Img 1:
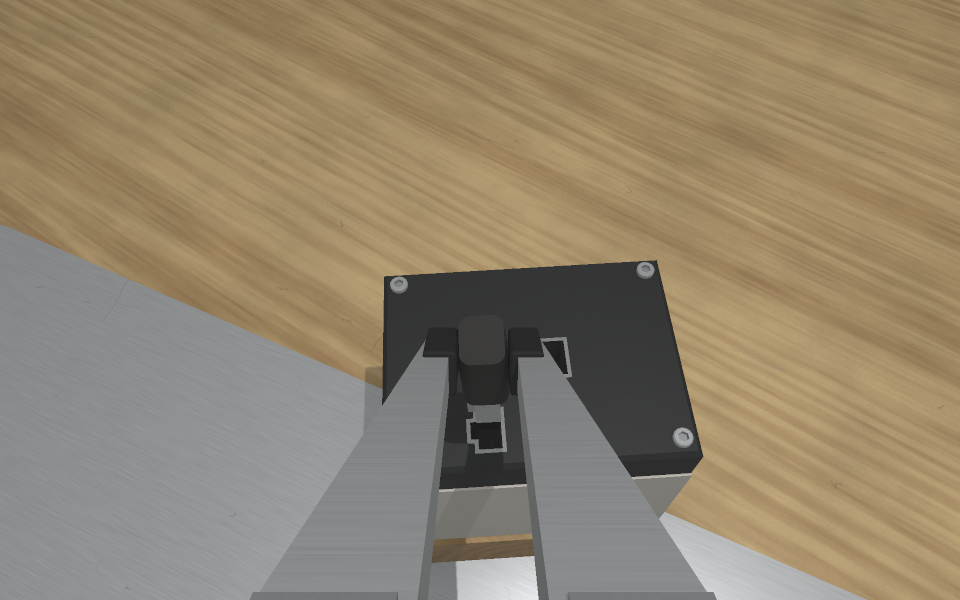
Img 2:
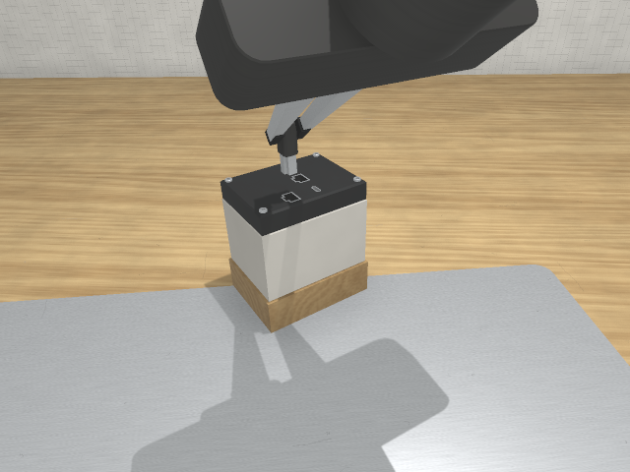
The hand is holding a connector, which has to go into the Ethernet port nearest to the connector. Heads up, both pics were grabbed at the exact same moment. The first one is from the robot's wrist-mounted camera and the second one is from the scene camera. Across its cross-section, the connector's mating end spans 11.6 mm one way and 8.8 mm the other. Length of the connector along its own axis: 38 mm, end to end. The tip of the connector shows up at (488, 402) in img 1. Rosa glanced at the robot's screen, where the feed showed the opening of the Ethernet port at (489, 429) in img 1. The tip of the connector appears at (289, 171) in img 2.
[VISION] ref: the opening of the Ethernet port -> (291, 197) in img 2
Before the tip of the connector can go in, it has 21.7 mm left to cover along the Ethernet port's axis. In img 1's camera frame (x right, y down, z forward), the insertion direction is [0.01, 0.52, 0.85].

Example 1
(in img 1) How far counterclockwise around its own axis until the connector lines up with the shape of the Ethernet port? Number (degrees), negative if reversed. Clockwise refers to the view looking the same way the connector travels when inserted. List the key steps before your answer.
Across its lower end, its midline runs from (472, 403) to (503, 402)
Matched to the Ethernet port, that would run from (472, 404) to (503, 401)
So it's rolled about 2° clockwise
So: 2

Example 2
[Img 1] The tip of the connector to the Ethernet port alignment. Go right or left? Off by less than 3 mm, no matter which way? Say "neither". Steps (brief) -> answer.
Lower end at (488, 402), Ethernet port at (489, 429)
Gap along the axis ≈ 21.7 mm
Pushed straight in, it lands at (488, 431)
Its miss has a component of 1.0 px left
Scale that way ≈ 3.3 px/mm
Offset = 1.0 / 3.3 = 0.3 mm
So: neither

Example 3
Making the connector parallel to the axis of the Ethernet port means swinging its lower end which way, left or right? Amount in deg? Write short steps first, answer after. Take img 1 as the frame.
Lower end at (488, 402)
30 mm back along its center line: (483, 354)
If it were straight, that would be at (487, 352)
The difference has a component of 4.0 px left
At about 4.18 px/mm, that's 4.0 / 4.18 = 1.0 mm
Its rear end leans asin(1.0 / 30) = 2° that way, so its lower end points right
So: Left, 2 degrees

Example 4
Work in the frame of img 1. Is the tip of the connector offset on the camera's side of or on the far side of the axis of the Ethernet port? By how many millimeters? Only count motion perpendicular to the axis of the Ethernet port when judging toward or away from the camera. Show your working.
Img 1: lower end at (488, 402), Ethernet port at (489, 429)
Img 2: lower end at (289, 171), Ethernet port at (291, 197)
Let g be the gap along the axis, d the offset away from img 1's camera, and s the offset to the right in img 1
s ≈ -0.3 mm
In img 1 it looks 7.4 mm out along the axis: 0.37 g + 0.93 d = 7.4
In img 2 it looks 18.8 mm out along the axis: 0.88 g + 0.43 d + 0.21 s = 18.8
Solving: g = 21.8 mm, d = -0.7 mm
So: Camera's side, 0.7 mm
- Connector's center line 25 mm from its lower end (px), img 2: (286, 139)
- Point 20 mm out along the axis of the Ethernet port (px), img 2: (289, 173)
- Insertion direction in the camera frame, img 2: [0.03, 0.84, 0.55]
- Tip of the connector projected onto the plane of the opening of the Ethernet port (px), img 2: (291, 197)
